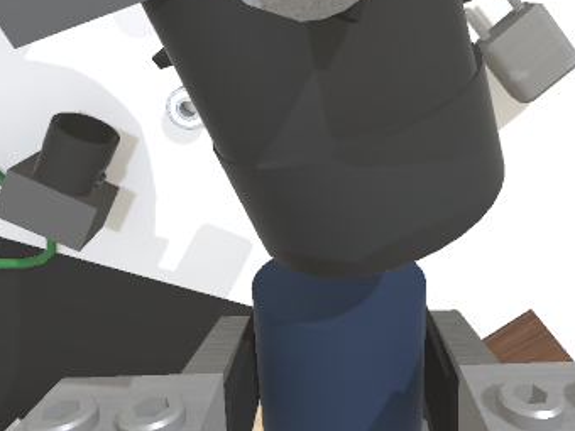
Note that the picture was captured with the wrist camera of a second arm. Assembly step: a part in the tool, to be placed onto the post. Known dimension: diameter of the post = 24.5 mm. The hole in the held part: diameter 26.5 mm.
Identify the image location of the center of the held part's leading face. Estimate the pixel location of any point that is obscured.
[376, 188]

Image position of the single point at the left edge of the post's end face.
[253, 278]

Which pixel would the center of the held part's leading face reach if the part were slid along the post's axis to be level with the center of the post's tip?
[377, 296]

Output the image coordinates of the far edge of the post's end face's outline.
[341, 241]

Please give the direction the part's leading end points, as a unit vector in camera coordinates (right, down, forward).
[0.32, 0.83, 0.46]

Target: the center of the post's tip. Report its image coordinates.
[339, 277]

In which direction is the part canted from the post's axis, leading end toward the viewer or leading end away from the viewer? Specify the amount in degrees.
Away, 14°

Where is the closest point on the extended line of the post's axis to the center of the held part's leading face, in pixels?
[336, 176]

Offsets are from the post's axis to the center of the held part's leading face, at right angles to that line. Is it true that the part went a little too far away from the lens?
No

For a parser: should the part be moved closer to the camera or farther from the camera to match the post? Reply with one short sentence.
It should be moved farther from the camera.

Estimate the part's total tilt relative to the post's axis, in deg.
22°
